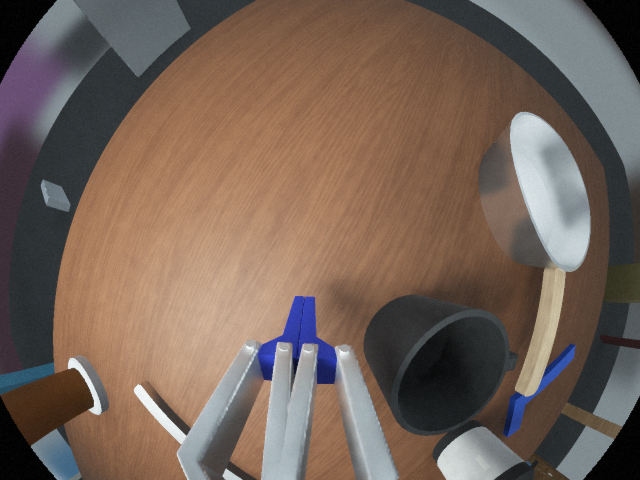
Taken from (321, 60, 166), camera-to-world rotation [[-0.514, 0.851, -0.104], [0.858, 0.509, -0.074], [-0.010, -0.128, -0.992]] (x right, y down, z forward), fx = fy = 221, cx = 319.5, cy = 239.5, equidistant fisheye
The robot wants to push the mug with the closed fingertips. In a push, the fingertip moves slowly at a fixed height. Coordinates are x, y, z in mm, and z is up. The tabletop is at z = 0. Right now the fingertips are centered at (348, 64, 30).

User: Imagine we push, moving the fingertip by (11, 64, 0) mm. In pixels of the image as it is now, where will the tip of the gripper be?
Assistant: (381, 368)

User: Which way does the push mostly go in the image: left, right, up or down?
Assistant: right

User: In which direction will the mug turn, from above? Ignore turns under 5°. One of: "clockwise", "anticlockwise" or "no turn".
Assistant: anticlockwise

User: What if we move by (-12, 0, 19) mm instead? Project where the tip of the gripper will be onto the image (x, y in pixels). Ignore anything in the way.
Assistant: (313, 297)
